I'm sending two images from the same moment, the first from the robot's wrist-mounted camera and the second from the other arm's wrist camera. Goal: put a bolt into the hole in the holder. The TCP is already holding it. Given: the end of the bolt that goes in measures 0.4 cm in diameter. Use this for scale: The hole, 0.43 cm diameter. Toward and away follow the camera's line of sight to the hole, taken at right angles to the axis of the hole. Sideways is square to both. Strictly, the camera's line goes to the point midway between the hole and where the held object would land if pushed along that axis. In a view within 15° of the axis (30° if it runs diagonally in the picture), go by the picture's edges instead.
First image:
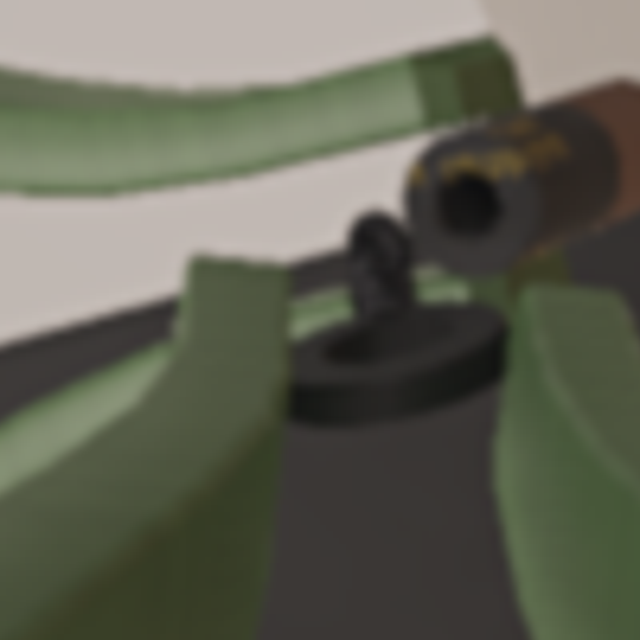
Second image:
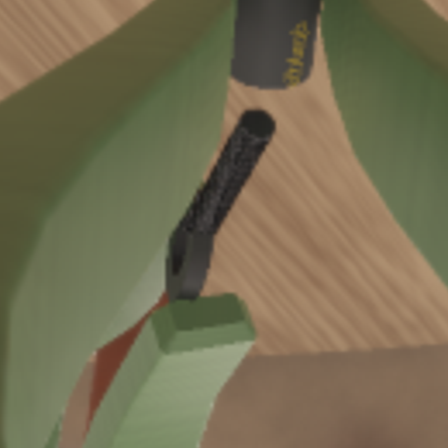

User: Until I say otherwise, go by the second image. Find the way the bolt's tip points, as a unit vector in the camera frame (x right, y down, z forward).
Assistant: [0.26, -0.69, -0.68]
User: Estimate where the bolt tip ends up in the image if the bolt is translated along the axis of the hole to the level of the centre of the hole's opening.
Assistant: (262, 92)
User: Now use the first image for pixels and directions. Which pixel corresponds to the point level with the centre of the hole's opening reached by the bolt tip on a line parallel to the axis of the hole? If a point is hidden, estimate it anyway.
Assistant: (398, 229)
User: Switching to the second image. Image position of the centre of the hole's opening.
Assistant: (265, 68)
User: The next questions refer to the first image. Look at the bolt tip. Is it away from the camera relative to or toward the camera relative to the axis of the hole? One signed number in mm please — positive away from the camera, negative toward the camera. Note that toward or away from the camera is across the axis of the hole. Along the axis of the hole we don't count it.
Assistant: 5
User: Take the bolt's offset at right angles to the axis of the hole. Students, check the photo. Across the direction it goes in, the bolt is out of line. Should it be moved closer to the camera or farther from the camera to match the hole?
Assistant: Closer
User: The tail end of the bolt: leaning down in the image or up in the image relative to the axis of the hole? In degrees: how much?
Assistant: 15° down
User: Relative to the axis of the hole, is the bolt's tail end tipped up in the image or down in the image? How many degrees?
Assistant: 15° down
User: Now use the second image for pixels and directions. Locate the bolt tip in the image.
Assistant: (258, 122)
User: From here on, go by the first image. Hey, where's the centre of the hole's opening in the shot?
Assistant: (467, 205)
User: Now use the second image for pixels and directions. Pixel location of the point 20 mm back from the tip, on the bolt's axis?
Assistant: (204, 220)
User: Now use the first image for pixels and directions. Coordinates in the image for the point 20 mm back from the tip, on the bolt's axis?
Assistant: (387, 329)
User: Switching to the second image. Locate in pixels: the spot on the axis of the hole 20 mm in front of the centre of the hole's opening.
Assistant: (246, 226)
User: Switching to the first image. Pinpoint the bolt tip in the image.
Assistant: (376, 237)
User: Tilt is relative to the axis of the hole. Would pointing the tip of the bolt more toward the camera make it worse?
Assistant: No
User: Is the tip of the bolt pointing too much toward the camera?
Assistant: No
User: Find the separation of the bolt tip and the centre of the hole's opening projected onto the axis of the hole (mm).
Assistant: 4
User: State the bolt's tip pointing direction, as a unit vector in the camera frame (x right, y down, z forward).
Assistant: [0.03, -0.20, 0.98]
